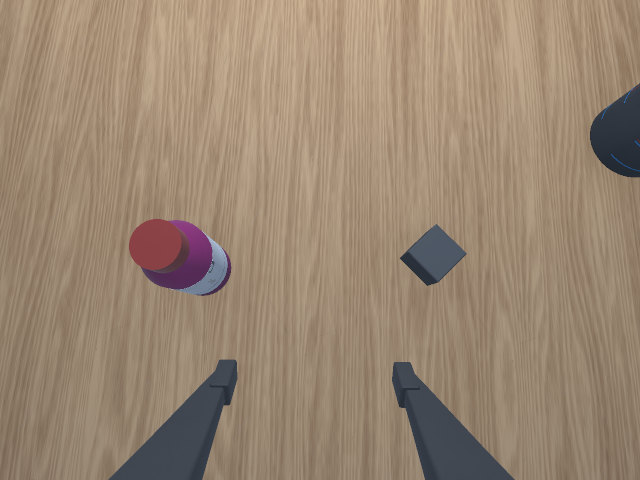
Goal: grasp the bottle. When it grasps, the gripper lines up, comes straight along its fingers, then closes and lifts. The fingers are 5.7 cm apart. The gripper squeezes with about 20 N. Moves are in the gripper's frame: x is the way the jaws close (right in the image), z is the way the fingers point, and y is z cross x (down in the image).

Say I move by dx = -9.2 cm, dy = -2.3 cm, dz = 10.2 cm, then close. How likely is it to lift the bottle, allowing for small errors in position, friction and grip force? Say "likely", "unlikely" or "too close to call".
likely

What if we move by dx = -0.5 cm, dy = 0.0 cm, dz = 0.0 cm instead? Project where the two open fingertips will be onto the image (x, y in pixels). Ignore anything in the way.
(223, 369) and (379, 371)

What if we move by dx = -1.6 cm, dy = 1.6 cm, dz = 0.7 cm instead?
(200, 392) and (345, 394)

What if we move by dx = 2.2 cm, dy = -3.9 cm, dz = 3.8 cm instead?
(302, 237) and (436, 240)

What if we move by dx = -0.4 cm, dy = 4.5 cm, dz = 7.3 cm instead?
(257, 356) and (356, 358)

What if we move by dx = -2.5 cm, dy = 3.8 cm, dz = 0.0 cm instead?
(177, 449) and (321, 451)

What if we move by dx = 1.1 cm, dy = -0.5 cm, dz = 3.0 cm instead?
(274, 316) and (405, 318)

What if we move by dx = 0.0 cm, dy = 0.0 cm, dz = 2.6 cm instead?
(248, 331) and (381, 333)

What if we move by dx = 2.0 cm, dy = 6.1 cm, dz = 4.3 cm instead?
(296, 419) and (406, 420)
